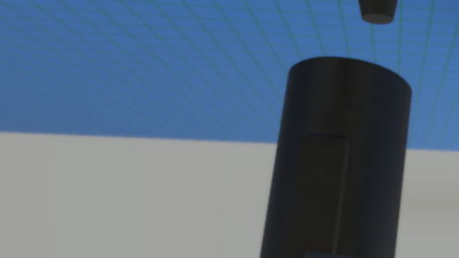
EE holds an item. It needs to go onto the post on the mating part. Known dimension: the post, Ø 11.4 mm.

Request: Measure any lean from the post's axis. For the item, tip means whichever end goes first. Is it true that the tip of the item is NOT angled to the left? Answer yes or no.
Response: yes
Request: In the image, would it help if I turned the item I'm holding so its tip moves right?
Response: No
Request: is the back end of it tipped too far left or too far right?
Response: left
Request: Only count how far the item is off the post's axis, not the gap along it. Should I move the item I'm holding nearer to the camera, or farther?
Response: I should move it nearer.
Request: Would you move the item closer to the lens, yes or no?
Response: Yes
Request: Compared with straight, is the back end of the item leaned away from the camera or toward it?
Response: Toward the camera
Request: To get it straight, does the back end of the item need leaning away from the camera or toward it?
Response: Away from the camera
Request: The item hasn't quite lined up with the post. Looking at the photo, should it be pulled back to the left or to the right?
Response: It should be pulled back to the right.
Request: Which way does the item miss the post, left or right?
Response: left
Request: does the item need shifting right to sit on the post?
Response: yes
